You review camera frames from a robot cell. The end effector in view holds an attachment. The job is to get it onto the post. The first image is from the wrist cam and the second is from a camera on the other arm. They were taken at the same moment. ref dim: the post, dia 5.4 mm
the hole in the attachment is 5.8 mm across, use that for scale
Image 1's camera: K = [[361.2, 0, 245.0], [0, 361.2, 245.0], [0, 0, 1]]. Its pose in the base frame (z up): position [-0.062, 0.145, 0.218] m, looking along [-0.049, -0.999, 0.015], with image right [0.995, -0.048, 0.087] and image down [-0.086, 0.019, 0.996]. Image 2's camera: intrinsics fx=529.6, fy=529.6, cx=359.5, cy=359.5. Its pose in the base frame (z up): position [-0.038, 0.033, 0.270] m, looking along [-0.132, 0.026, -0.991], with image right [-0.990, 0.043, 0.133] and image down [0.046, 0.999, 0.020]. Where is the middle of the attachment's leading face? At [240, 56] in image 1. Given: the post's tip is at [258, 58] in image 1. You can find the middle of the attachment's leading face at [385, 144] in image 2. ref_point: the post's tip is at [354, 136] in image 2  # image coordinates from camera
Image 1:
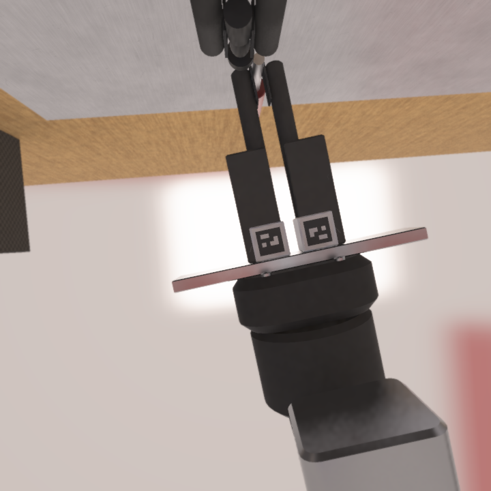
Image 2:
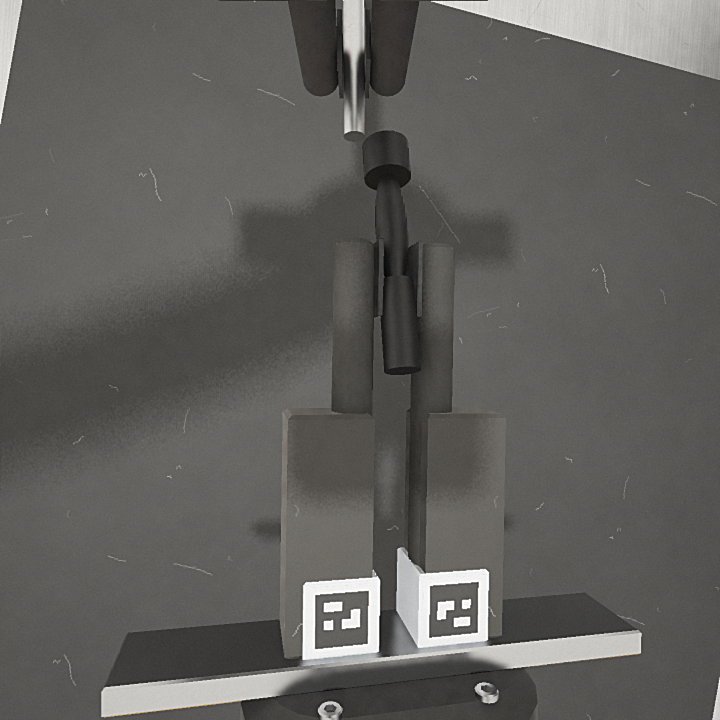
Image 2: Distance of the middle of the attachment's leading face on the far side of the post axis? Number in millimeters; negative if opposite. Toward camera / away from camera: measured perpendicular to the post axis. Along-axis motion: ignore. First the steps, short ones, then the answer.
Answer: Image 2: leading end at [385, 144], post at [354, 136]
Image 1: leading end at [240, 56], post at [258, 58]
Let g be the gap along the axis, d the offset away from image 2's camera, and s the offset to the right in image 2
s ≈ 7.7 mm
In image 2 it looks 2.0 mm out along the axis: 0.88 g + 0.47 d - 0.01 s = 2.0
In image 1 it looks -0.2 mm out along the axis: 0.35 g + 0.87 d - 0.34 s = -0.2
Solving: g = 1.1 mm, d = 2.3 mm
So: 2.3
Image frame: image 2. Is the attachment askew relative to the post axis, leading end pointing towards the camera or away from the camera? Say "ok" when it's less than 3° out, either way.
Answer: Away
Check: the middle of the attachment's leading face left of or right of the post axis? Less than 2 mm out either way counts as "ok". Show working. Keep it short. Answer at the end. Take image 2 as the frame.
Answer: Leading end at [385, 144], post at [354, 136]
Gap along the axis ≈ 1.1 mm
Pushed straight on, it lands at [385, 140]
Its miss has a component of 30.6 px right
Scale that way ≈ 3.95 px/mm
Offset = 30.6 / 3.95 = 7.7 mm
So: Right
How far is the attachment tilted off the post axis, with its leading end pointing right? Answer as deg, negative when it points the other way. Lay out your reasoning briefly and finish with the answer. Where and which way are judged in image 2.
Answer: Leading end at [385, 144]
50 mm back along its center line: [399, 332]
If it were straight, that would be at [387, 339]
The difference has a component of 11.2 px right
At about 4.19 px/mm, that's 11.2 / 4.19 = 2.7 mm
Its rear end leans asin(2.7 / 50) = 3° that way, so its leading end points left
So: -3
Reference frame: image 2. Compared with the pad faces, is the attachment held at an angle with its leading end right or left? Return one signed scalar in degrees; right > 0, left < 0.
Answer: -1
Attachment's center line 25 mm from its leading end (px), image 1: [239, 42]
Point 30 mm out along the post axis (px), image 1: [262, 27]
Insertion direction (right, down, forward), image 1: [-0.01, -0.13, 0.99]
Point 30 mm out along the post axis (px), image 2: [354, 253]
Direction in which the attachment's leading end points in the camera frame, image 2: [-0.06, -0.97, 0.24]
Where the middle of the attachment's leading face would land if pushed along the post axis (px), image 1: [240, 57]
